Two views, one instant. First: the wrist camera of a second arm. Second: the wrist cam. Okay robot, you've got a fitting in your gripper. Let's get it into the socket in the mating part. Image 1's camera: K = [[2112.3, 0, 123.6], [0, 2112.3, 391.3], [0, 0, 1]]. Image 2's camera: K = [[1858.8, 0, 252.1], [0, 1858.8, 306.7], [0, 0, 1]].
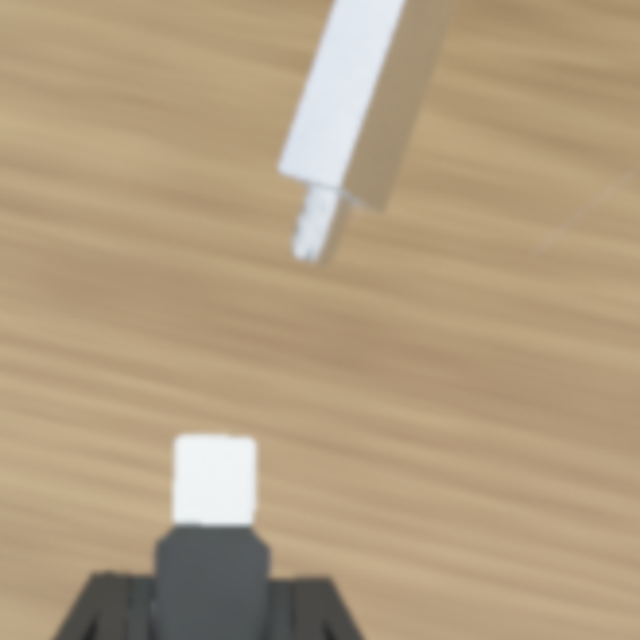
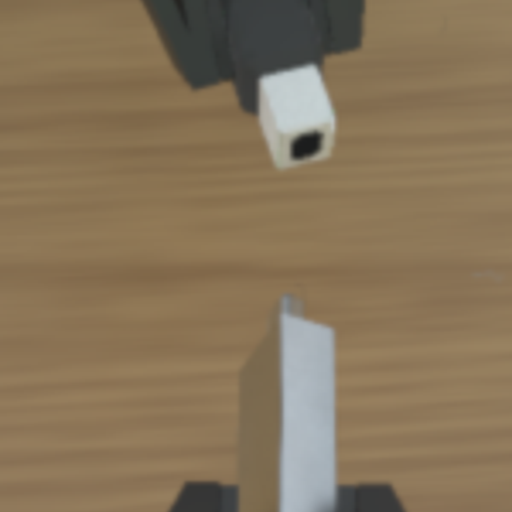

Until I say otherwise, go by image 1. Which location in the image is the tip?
(308, 260)
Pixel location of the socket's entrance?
(216, 445)
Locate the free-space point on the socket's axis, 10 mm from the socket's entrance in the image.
(219, 326)
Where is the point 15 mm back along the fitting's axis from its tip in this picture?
(366, 91)
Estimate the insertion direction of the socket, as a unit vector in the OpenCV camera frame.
[-0.04, 0.98, -0.21]
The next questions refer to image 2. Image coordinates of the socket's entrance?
(306, 145)
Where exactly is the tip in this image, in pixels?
(286, 304)
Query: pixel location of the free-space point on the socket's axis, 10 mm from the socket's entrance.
(335, 224)
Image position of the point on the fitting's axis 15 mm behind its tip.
(285, 423)
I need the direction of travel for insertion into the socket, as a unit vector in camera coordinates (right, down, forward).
[-0.29, -0.86, 0.43]
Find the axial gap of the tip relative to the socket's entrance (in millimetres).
16.4 mm
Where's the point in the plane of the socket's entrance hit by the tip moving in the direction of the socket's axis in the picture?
(241, 172)
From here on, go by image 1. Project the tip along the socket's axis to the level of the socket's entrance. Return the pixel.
(304, 453)
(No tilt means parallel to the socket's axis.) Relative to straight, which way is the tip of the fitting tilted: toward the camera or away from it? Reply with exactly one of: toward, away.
away
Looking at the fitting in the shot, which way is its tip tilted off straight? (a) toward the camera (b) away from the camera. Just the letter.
b
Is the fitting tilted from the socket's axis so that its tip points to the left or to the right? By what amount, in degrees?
Left, 18°
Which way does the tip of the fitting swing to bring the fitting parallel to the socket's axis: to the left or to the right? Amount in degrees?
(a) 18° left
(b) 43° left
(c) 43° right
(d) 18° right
d
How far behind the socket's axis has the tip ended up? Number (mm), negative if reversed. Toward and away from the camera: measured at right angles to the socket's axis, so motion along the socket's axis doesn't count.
+2.3
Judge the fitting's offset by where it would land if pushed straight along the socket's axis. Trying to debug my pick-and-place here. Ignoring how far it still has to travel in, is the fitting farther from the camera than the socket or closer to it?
Farther
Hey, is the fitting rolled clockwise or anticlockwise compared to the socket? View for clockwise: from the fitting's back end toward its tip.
Clockwise
